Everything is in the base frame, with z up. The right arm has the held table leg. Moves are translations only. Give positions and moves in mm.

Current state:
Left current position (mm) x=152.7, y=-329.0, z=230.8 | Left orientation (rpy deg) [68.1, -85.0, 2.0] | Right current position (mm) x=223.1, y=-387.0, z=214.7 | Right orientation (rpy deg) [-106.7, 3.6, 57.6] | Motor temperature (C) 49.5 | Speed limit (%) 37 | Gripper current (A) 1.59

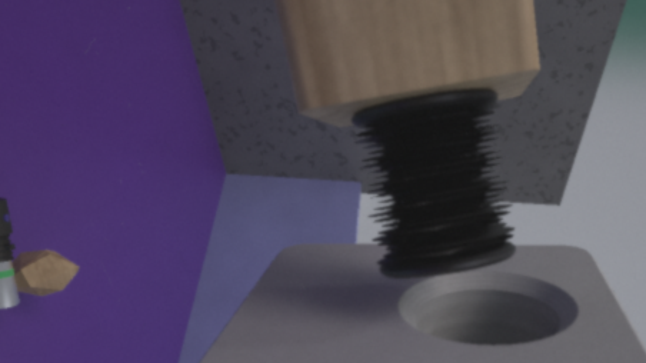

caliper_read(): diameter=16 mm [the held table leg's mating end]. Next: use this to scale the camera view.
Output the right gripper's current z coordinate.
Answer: 214.7 mm
